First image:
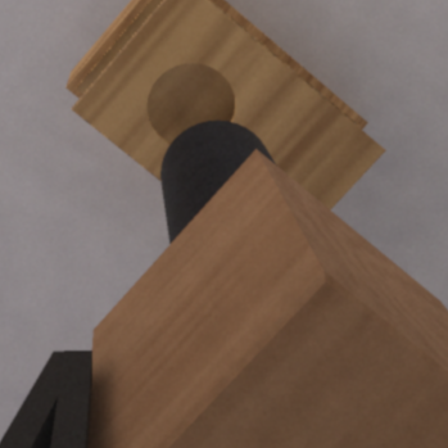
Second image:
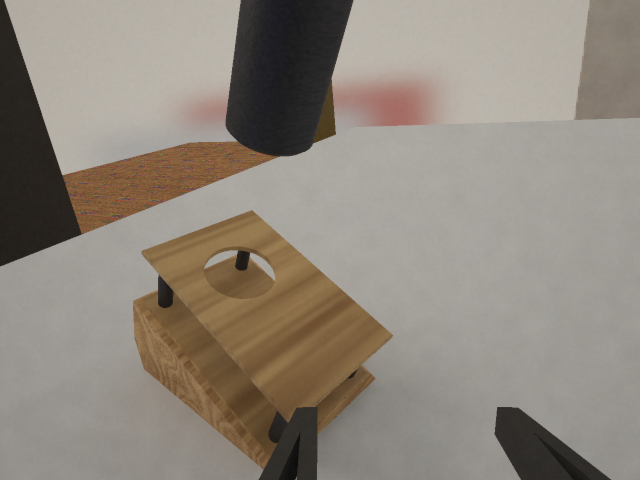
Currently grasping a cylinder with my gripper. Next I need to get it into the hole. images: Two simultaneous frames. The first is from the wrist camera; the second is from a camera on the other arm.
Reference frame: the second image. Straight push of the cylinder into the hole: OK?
Yes. It's lined up and straight, so push it straight in.
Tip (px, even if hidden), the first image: [215, 172]
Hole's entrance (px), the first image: [191, 106]
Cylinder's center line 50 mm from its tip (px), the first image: [261, 300]
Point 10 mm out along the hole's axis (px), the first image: [195, 117]
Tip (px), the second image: [269, 135]
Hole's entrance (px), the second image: [240, 271]
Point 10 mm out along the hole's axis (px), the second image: [245, 248]
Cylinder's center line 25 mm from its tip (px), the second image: [291, 29]
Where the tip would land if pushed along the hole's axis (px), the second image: [242, 271]
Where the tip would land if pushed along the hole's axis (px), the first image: [193, 107]
